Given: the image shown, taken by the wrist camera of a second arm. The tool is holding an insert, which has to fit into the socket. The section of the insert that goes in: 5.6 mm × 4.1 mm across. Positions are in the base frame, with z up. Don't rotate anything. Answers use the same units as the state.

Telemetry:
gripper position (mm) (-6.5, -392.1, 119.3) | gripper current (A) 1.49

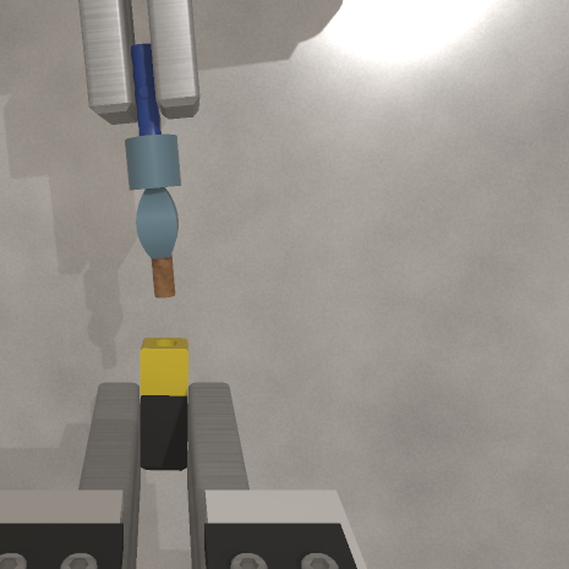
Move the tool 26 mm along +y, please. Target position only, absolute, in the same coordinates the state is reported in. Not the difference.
(-6.5, -366.1, 119.3)
